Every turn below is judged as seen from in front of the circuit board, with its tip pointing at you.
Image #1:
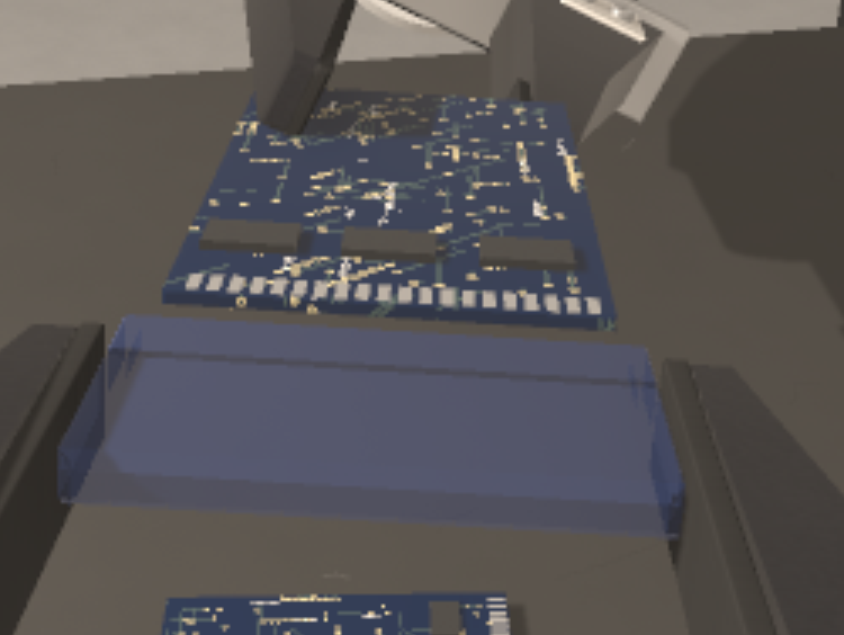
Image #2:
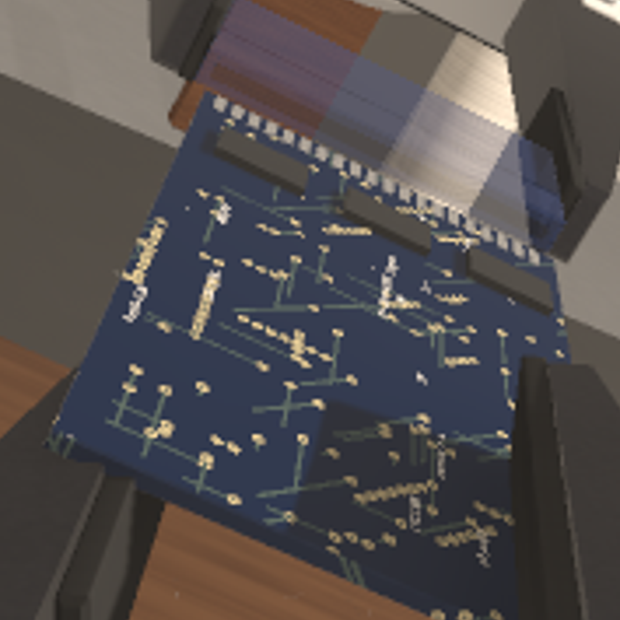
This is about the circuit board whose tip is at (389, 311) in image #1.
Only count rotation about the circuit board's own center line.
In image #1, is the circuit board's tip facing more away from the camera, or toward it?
Toward
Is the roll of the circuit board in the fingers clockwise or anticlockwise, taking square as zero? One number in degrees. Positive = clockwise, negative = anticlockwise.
-23
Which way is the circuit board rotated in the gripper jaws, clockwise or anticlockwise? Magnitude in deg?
23° anticlockwise
